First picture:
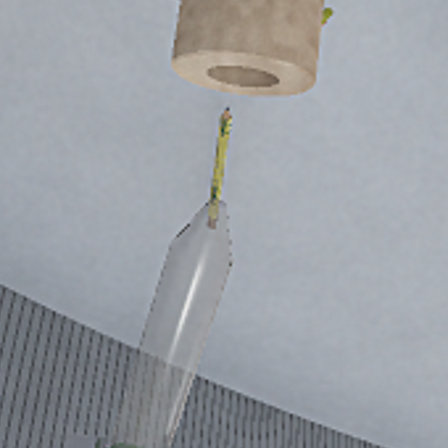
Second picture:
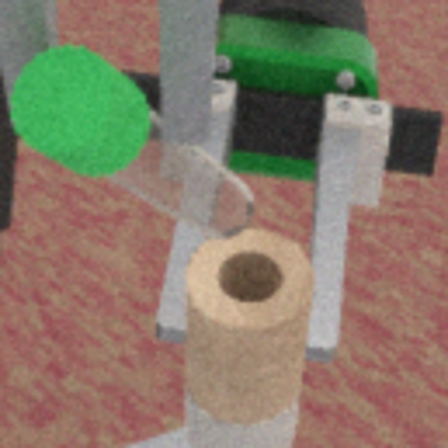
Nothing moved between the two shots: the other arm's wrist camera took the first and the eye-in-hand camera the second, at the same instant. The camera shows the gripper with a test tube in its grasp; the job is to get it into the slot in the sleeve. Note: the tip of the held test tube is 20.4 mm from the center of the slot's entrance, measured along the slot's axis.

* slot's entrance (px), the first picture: (242, 77)
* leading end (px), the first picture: (218, 202)
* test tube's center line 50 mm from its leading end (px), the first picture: (144, 431)
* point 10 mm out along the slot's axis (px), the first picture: (235, 136)
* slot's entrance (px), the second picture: (250, 276)
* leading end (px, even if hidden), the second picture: (239, 218)
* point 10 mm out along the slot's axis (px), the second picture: (252, 242)
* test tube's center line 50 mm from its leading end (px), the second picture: (129, 144)
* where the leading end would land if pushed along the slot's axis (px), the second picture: (236, 291)
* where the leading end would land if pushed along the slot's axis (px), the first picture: (232, 82)
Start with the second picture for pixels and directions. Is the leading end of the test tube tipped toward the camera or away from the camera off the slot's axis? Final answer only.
away
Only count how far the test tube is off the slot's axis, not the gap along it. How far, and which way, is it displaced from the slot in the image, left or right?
2.4 mm left
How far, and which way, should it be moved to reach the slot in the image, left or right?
2.4 mm right
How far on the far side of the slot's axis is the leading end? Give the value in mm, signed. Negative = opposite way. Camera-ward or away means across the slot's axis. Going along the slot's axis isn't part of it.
-3.6
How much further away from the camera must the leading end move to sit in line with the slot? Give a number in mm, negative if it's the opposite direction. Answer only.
3.6
